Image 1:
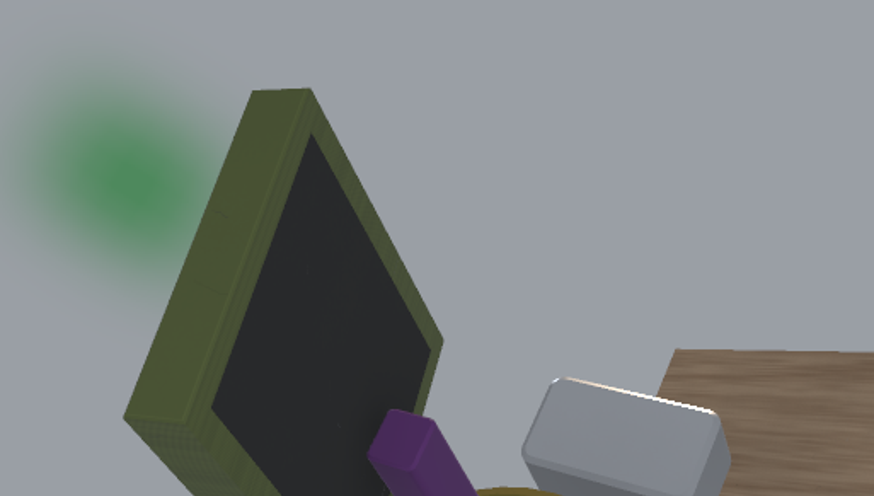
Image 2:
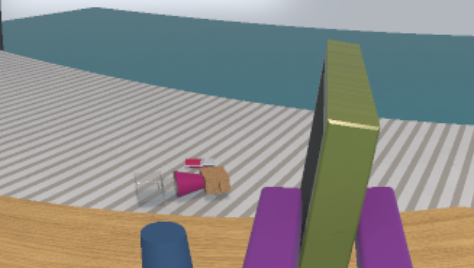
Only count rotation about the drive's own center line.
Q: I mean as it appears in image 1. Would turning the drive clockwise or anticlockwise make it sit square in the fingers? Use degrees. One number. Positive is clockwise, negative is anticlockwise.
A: 10
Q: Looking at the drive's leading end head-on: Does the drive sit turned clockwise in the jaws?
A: No
